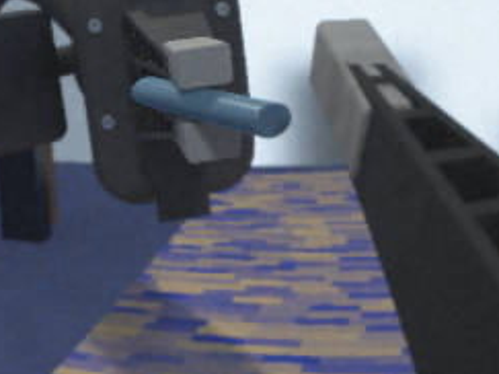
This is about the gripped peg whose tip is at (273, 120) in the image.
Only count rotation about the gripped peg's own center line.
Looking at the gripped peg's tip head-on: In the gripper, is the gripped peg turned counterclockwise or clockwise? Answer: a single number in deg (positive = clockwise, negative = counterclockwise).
5
